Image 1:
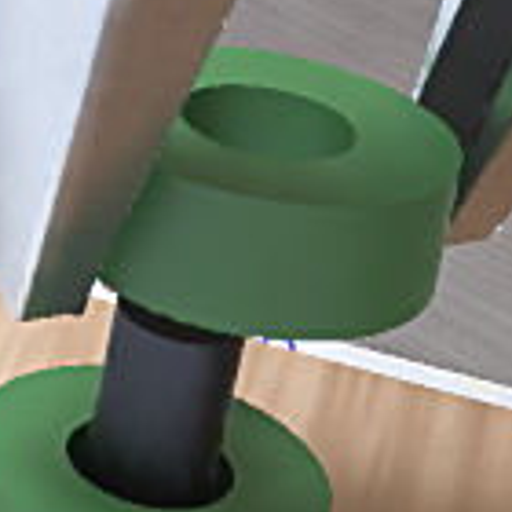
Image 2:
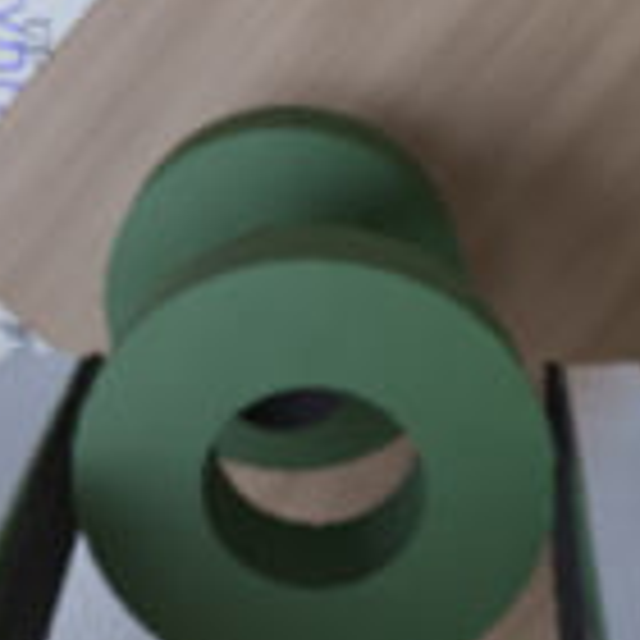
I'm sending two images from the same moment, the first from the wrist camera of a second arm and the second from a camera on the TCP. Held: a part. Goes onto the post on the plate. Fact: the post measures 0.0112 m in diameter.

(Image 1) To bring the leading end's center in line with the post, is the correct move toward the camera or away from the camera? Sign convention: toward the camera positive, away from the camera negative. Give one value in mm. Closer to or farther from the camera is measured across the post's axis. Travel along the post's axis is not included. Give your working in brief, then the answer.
Image 1: leading end at (242, 252), post at (182, 310)
Image 2: leading end at (315, 431), post at (280, 365)
Let g be the gap along the axis, d the offset away from image 1's camera, and s the offset to the right in image 1
s ≈ 3.8 mm
In image 1 it looks 5.7 mm out along the axis: 0.88 g + 0.48 d = 5.7
In image 2 it looks 4.6 mm out along the axis: 0.34 g - 0.81 d + 0.47 s = 4.6
Solving: g = 6.8 mm, d = -0.6 mm
So: -0.6
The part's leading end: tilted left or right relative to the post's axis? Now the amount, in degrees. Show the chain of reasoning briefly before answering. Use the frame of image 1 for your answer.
Leading end at (242, 252)
10 mm back along its center line: (263, 143)
If it were straight, that would be at (266, 146)
The difference has a component of 3.9 px left
At about 12.49 px/mm, that's 3.9 / 12.49 = 0.3 mm
Its rear end leans asin(0.3 / 10) = 2° that way, so its leading end points right
So: Right, 2 degrees
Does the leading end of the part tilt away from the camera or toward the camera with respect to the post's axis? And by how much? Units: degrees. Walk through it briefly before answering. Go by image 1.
If it were straight, the part would be seen about 63° from end-on
It's seen about 65° from end-on
Its rear end leans 65 - 63 = 2° away from the camera, so its leading end points toward the camera
So: Toward, 2 degrees
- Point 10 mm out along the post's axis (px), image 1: (205, 206)
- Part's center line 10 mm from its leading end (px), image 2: (314, 479)
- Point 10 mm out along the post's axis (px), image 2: (275, 413)
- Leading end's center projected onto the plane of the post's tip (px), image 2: (316, 398)
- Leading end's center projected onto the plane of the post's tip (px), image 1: (226, 323)
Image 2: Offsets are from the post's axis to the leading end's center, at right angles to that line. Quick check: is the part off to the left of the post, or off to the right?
It's off to the right.
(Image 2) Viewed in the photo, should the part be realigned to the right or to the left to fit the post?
Left
